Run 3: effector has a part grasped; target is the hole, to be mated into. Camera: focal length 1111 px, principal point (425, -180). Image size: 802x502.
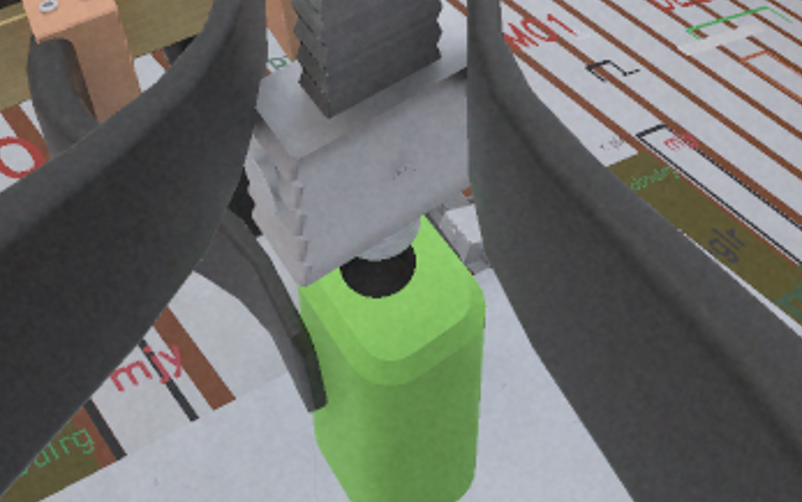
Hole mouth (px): (377, 262)
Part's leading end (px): (376, 221)
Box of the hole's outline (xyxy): [339, 227, 416, 298]
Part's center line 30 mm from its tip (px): (370, 58)
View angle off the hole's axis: 32°
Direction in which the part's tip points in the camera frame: [0.00, 0.81, 0.59]
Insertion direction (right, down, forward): [0.00, 0.81, 0.59]
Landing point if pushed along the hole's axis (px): (381, 334)

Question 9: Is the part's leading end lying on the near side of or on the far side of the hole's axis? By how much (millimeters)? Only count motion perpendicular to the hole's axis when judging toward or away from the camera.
Near side, 11 mm

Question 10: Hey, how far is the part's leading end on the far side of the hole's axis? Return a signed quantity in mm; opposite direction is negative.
-11
